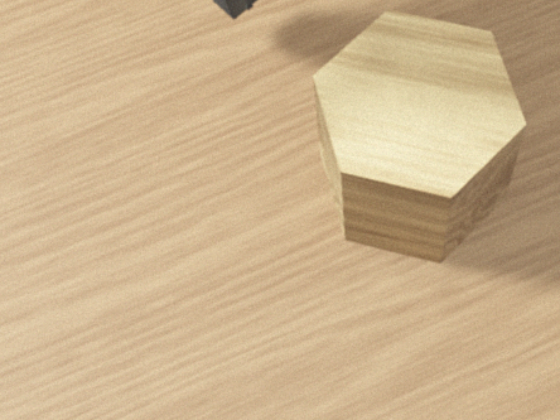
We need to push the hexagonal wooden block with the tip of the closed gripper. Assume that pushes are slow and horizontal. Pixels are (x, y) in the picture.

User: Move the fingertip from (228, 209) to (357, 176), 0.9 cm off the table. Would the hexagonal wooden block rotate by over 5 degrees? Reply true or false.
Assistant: false
